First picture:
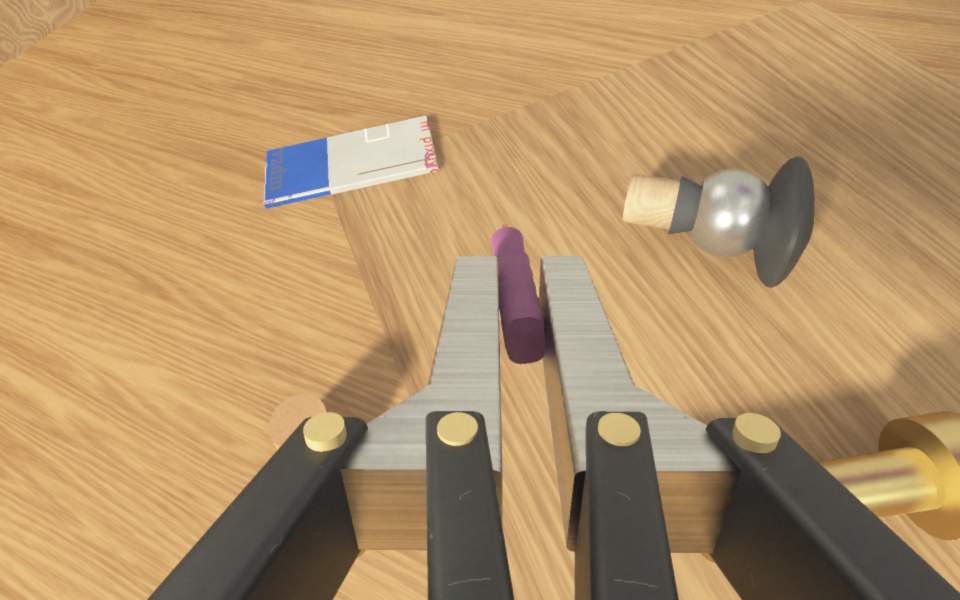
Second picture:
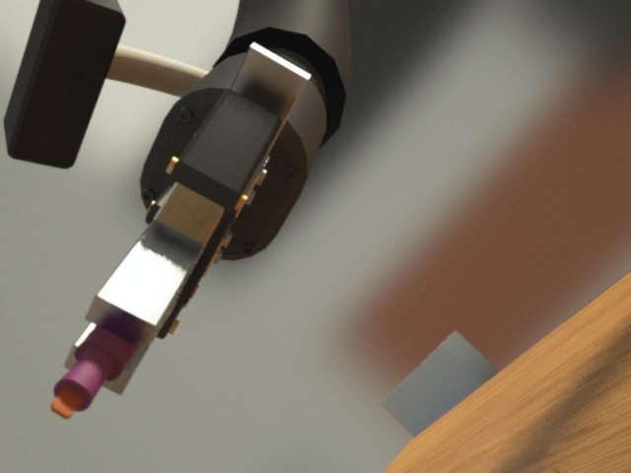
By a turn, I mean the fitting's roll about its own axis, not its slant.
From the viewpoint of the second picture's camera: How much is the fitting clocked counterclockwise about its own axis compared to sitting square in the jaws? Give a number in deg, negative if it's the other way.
-8

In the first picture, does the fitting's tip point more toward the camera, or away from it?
away
